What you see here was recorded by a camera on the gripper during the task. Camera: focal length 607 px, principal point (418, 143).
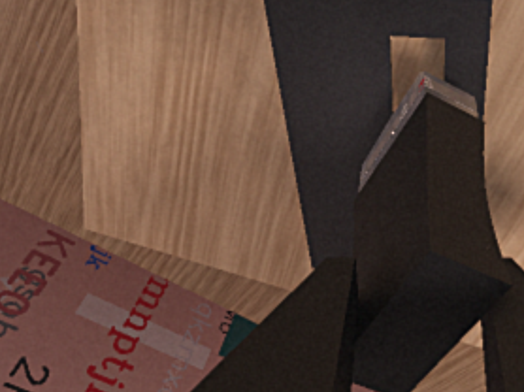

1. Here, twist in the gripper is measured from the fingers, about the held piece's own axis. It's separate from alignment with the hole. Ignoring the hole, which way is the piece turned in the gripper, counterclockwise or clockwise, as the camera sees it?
It's turned clockwise in the gripper.

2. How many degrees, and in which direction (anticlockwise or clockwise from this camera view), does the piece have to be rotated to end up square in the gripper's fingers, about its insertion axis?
30°, anticlockwise

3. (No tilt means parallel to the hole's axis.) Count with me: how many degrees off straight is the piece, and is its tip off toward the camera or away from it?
6 degrees, away from the camera.

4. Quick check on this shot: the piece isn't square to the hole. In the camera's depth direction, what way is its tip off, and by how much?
Away from the camera, 6°

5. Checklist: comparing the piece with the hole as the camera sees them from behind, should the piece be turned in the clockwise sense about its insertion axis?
No

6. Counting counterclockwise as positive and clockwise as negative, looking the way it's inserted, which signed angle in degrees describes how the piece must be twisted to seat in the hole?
30°

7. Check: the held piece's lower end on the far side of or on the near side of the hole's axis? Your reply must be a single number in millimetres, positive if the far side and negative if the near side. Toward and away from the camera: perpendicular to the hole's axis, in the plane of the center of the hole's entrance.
2.3

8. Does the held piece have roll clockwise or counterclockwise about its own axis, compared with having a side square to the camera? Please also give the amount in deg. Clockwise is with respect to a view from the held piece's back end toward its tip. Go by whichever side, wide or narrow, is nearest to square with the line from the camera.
clockwise, 30°

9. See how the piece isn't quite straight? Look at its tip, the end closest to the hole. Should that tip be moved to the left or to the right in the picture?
Right
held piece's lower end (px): (416, 99)
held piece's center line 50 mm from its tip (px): (415, 219)
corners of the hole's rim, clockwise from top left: (389, 36), (445, 39), (442, 137), (393, 133)
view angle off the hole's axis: 35°
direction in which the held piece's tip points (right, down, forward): [0.00, -0.56, 0.83]
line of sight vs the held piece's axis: 30°
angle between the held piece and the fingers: 0°
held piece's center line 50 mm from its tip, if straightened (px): (389, 234)
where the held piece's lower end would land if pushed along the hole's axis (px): (417, 96)
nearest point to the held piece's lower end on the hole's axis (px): (416, 92)
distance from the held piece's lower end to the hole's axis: 2.3 mm
